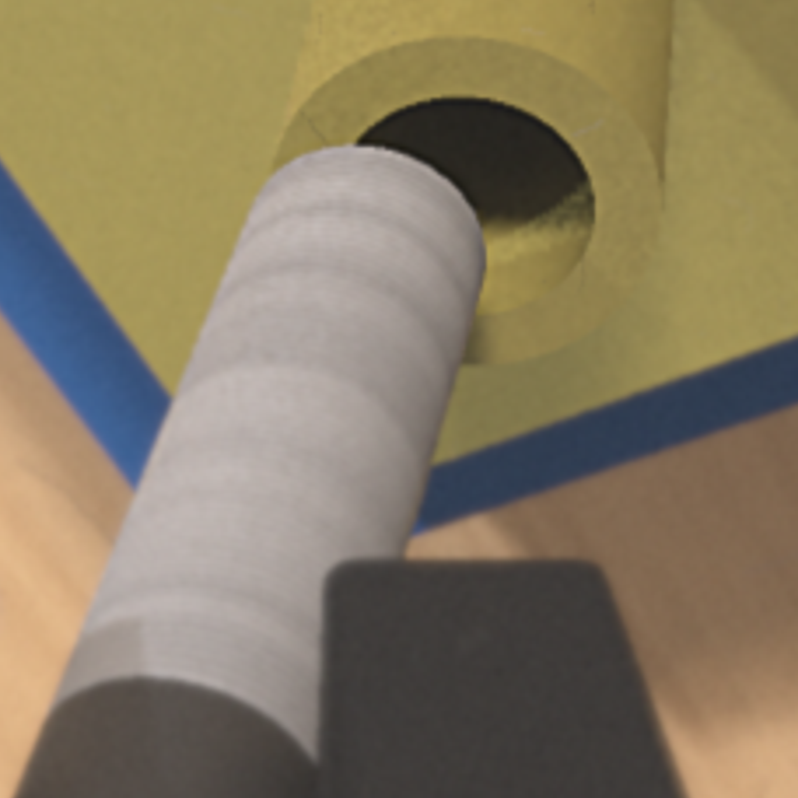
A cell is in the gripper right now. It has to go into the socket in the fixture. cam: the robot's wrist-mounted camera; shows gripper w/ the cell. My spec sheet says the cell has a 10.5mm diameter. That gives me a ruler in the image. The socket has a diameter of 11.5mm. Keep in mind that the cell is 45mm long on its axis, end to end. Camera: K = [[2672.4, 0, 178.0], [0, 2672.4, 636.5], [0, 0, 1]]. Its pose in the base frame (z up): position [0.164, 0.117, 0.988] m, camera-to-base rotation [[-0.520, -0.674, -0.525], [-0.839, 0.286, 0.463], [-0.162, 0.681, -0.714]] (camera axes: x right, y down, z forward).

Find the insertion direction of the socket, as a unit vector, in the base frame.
[0.00, 0.00, -1.00]

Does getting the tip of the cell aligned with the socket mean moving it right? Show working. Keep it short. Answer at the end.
Tip at (367, 246), socket at (463, 209)
Gap along the axis ≈ 3.8 mm
Pushed straight in, it lands at (376, 197)
Its miss has a component of 87.2 px left
Scale that way ≈ 22.7 px/mm
Offset = 87.2 / 22.7 = 3.8 mm
Answer: Yes

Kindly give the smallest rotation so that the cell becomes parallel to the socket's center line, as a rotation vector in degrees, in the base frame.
[4, -3, 0]

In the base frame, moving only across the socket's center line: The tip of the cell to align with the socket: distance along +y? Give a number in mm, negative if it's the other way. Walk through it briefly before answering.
Move right ≈ 3.8 mm, along [-0.59, -0.81, 0.00]
Move farther from the camera ≈ -0.1 mm, along [-0.81, 0.59, 0.00]
y: 3.8 × -0.81 + -0.1 × 0.59 = -3.1 mm
Answer: -3.1

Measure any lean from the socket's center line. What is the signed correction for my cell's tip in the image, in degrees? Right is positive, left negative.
-5°

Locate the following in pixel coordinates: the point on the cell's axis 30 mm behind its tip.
(203, 721)

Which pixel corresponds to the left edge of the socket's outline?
(334, 188)

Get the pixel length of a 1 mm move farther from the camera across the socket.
19.0

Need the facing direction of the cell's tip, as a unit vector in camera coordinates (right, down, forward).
[0.24, -0.66, 0.71]

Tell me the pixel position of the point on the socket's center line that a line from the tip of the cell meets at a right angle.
(455, 258)

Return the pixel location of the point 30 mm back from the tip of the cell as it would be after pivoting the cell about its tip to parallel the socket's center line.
(272, 738)
